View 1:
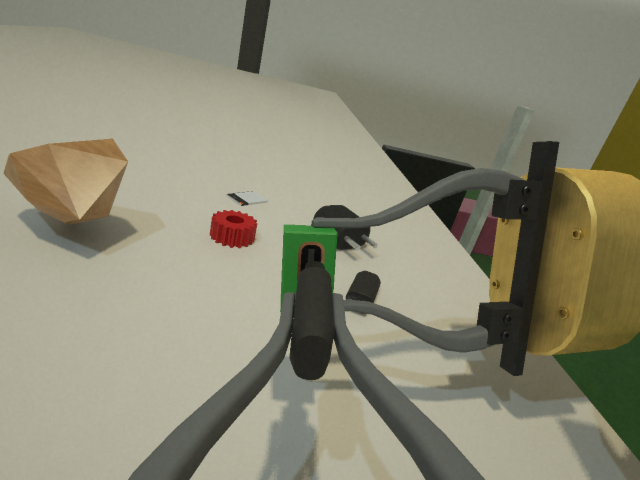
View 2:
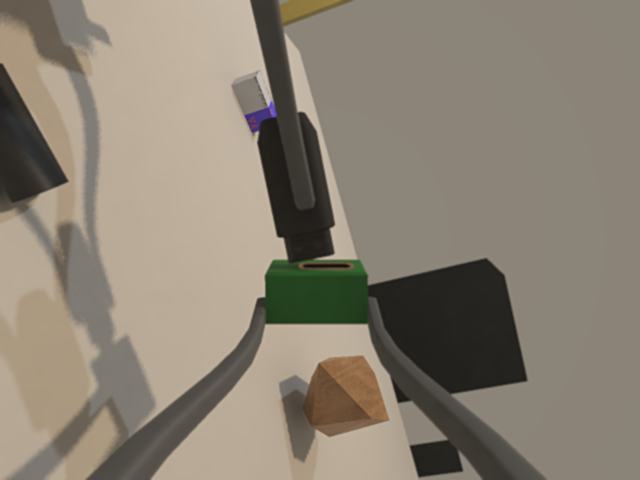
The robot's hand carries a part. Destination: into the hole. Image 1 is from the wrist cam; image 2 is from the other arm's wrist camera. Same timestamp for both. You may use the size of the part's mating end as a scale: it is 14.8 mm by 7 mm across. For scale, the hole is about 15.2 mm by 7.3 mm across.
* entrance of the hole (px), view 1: (310, 265)
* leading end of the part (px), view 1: (313, 279)
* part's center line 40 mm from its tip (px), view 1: (311, 348)
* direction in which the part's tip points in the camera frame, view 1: [0.00, -0.37, 0.93]
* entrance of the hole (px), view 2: (326, 265)
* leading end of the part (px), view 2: (311, 258)
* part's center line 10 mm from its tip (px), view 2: (305, 227)
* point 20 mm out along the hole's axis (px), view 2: (326, 202)
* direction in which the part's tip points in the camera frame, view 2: [0.20, 0.98, 0.09]
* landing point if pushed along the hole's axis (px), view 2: (311, 266)
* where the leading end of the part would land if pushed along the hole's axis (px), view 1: (312, 277)
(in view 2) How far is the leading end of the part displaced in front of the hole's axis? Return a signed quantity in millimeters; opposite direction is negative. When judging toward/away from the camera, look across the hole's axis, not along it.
1.0
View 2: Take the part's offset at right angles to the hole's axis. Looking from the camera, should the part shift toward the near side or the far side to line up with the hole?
Far side
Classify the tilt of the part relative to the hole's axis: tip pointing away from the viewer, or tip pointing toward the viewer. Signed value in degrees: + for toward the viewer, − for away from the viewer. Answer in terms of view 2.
4
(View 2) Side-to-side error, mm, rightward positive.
-4.6 mm
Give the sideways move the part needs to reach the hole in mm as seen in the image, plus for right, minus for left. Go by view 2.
+4.6 mm
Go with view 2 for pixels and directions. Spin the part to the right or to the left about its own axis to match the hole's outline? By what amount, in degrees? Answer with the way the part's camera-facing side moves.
right, 3 degrees
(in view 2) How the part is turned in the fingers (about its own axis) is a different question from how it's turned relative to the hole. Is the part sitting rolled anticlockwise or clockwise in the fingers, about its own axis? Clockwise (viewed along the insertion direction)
clockwise
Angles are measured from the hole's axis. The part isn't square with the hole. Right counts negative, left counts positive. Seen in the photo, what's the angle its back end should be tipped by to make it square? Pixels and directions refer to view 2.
-11°
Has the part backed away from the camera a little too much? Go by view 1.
Yes
